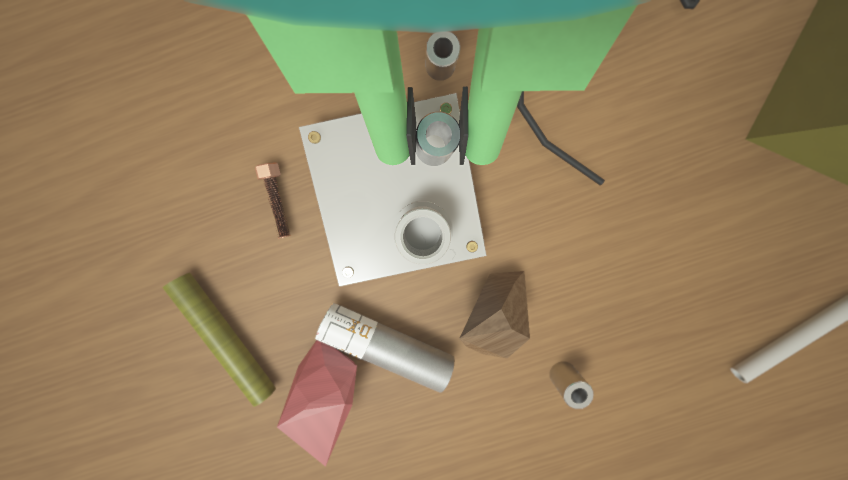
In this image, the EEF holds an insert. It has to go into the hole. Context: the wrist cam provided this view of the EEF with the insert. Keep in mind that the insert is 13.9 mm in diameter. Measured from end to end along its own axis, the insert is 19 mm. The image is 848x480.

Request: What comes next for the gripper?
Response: Tilt the insert's back end 4° toward the bottom of the picture, pivoting on its leading end. Move the insert 4.0 mm left and 32.9 mm toward the bottom of the picture. Then slide it straight in.
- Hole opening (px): (422, 237)
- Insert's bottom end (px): (434, 146)
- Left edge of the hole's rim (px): (402, 237)
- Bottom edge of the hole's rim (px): (422, 256)
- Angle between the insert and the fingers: 19°
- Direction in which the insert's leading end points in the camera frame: [-0.05, -0.08, 1.00]

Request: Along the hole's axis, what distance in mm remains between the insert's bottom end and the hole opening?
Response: Unclear when looking along the axis: about 0 to 10 mm. A look from the side would help.
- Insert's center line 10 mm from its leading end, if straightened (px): (435, 143)
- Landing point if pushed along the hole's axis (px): (433, 146)
